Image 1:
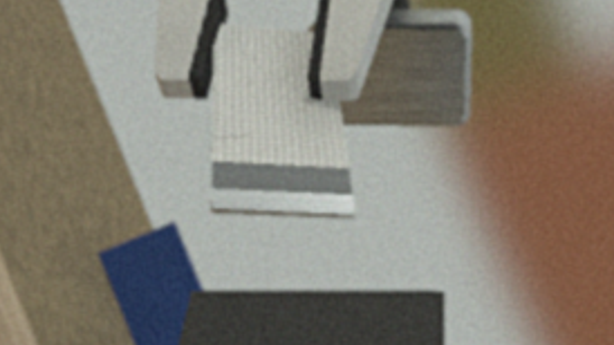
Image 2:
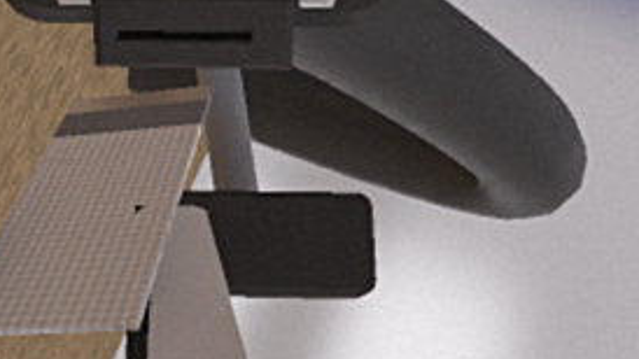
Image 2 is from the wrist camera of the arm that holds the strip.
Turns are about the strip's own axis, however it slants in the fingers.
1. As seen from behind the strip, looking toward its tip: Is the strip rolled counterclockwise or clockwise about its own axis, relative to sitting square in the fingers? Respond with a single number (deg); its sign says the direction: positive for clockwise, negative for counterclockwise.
-13
